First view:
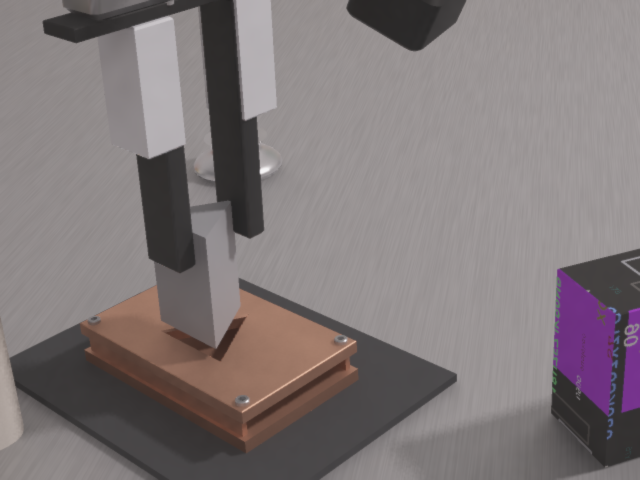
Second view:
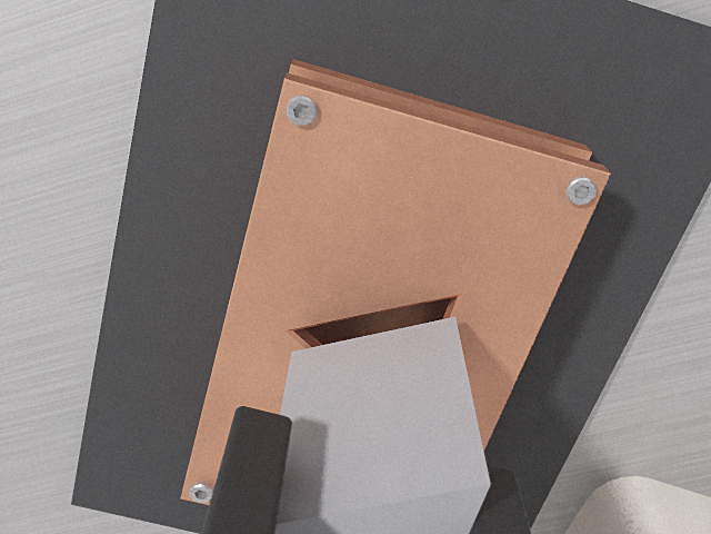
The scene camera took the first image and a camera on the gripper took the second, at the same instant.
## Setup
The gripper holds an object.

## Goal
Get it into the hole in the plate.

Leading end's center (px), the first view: (205, 324)
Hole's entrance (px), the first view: (210, 334)
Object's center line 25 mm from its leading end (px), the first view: (201, 281)
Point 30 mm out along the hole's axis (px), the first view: (204, 283)
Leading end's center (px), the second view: (383, 374)
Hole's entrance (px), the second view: (385, 356)
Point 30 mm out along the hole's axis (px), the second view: (388, 428)
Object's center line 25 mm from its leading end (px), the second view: (385, 435)
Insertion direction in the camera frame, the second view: [0.02, -0.43, 0.90]
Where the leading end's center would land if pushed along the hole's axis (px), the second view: (383, 363)
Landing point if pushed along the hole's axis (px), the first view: (206, 333)
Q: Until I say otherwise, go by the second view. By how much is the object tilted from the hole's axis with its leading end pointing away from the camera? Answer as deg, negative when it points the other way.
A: +1.1
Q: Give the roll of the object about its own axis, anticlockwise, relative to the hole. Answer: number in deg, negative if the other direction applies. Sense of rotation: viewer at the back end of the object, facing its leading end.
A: +0.6
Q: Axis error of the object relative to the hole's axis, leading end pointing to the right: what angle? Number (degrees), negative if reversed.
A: +0.3
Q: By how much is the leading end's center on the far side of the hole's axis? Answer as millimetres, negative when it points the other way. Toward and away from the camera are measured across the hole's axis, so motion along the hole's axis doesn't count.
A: +2.2
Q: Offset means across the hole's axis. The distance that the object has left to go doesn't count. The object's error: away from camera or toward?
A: Away from the camera.
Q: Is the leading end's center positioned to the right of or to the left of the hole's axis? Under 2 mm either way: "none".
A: none
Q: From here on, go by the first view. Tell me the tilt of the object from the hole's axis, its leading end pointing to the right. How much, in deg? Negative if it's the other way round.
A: -1.1
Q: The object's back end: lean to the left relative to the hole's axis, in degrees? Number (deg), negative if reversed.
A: -1.1
